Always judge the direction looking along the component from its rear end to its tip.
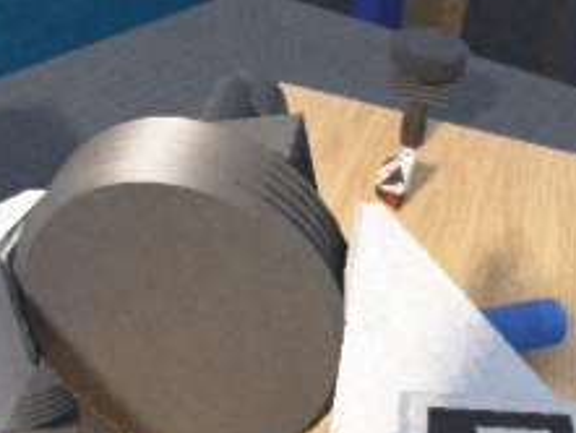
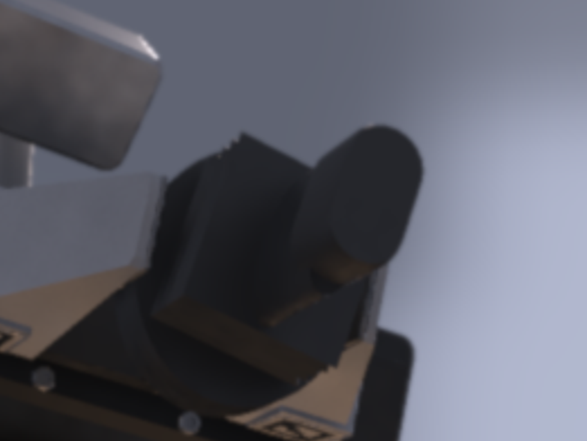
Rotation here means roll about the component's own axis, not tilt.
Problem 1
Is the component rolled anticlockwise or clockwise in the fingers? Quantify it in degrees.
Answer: 8.3 degrees anticlockwise
